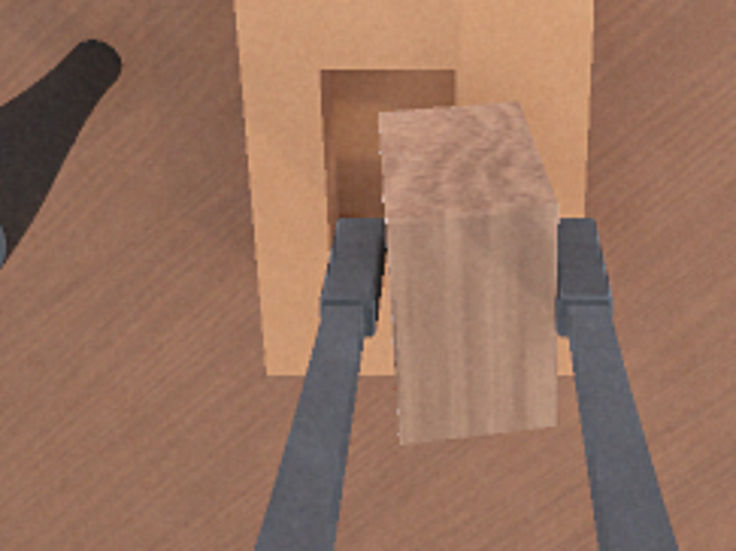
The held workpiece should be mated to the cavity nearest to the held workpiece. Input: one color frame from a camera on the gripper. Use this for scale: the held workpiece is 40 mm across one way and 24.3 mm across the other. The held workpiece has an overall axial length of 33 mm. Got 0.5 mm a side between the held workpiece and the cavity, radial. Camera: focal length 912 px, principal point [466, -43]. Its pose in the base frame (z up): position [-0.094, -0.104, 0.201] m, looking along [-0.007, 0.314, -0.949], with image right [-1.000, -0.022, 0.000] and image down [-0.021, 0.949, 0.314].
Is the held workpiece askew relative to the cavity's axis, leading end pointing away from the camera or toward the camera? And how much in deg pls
1° away
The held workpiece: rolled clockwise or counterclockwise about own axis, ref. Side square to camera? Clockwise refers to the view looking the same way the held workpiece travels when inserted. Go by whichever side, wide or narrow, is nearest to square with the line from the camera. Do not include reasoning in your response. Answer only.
Clockwise
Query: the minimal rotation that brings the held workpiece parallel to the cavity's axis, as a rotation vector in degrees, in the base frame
[0, 7, 0]
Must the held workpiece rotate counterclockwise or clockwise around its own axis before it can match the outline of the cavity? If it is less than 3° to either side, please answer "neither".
neither
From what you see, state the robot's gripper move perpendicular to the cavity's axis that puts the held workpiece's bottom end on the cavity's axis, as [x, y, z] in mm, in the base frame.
[12.1, -0.1, 0.0]
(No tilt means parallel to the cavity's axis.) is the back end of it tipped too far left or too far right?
right
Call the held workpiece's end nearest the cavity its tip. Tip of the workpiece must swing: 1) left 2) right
2
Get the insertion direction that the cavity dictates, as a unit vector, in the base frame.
[0.00, 0.00, -1.00]
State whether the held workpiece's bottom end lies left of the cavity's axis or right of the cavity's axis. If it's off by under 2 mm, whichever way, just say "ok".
Right
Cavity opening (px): [390, 166]
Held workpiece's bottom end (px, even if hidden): [452, 205]
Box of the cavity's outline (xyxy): [319, 69, 456, 256]
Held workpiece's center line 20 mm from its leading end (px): [465, 276]
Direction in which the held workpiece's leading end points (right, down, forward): [-0.12, -0.31, 0.94]
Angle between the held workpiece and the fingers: 7°
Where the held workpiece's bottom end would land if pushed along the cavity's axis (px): [453, 167]
